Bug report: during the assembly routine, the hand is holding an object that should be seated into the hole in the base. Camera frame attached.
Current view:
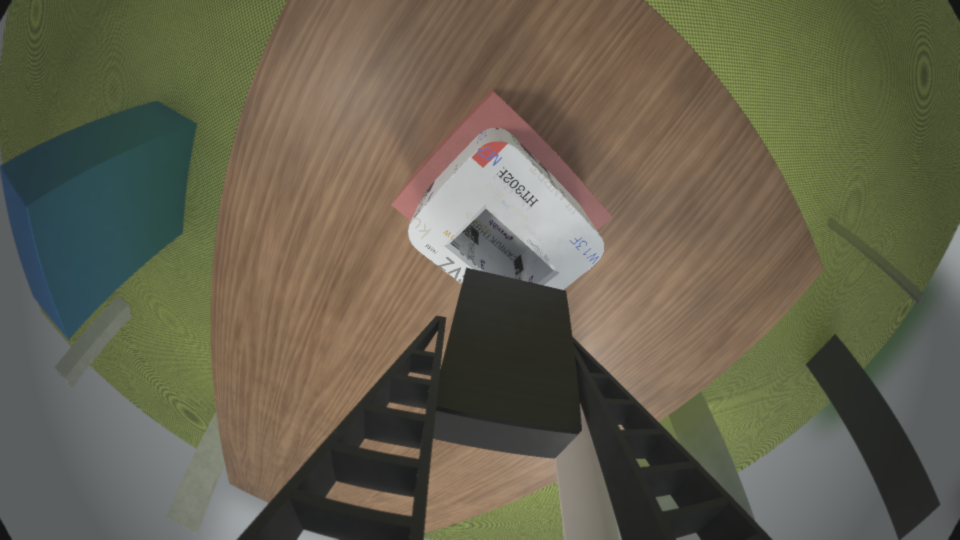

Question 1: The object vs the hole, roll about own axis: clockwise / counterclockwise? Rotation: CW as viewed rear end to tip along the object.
Counterclockwise

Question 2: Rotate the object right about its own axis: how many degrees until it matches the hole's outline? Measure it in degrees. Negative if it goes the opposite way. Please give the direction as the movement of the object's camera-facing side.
32

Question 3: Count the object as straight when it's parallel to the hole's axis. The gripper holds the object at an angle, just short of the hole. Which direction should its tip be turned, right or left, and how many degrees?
Left, 6 degrees

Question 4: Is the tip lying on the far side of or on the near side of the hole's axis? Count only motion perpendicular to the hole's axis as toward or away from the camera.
Far side

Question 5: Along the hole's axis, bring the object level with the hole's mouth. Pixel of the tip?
[508, 269]

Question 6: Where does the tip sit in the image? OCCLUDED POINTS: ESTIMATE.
[511, 296]

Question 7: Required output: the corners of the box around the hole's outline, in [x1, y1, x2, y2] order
[449, 210, 554, 301]

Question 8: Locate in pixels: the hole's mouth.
[503, 259]

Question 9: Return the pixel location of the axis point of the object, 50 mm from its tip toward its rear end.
[504, 393]

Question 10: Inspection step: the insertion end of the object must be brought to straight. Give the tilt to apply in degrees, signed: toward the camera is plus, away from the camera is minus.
-2°

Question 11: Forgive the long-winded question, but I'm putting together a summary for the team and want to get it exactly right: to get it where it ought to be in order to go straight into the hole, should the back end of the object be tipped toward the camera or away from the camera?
Toward

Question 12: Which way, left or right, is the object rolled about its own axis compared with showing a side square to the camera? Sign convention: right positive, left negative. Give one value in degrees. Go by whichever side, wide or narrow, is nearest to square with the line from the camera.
12

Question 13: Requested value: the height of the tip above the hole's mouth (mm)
21.9 mm

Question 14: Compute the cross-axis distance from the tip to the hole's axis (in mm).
6.0 mm
